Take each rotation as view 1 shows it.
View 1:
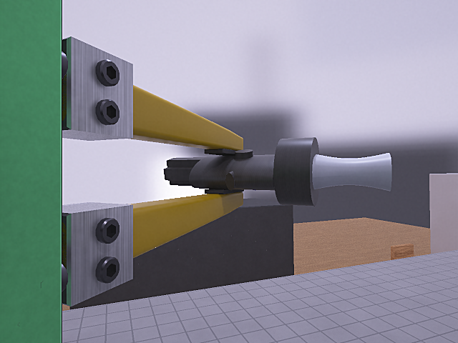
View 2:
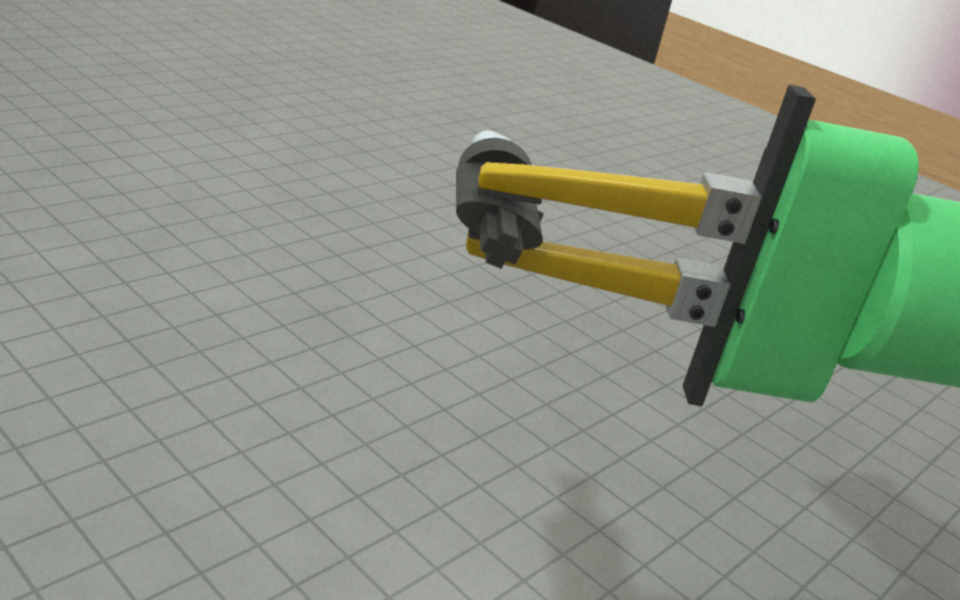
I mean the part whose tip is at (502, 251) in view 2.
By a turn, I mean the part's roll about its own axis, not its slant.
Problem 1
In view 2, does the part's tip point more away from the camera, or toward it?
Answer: Toward
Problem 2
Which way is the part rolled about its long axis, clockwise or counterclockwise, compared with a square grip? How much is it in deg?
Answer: 14.2 deg counterclockwise
